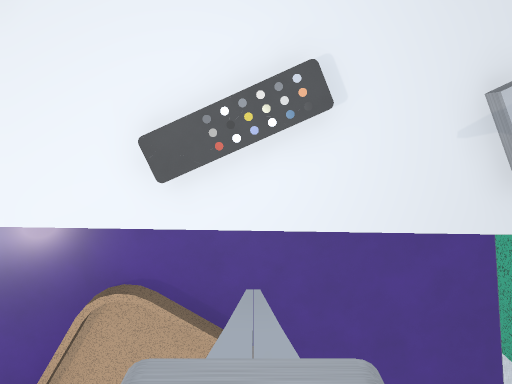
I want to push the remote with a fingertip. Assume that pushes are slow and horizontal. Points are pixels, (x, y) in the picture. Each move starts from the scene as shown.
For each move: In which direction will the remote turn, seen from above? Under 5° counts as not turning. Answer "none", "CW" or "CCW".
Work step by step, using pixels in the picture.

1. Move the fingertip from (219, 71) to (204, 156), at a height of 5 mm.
Center of mass: (235, 122)
Looking along the push, its line passes 21 mm right of the center of mass.
Pushing on the right turns it counterclockwise.
Answer: CCW

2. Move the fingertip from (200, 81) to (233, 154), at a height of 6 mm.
Center of mass: (235, 122)
Looking along the push, its line passes 13 mm right of the center of mass.
Pushing on the right turns it counterclockwise.
Answer: CCW
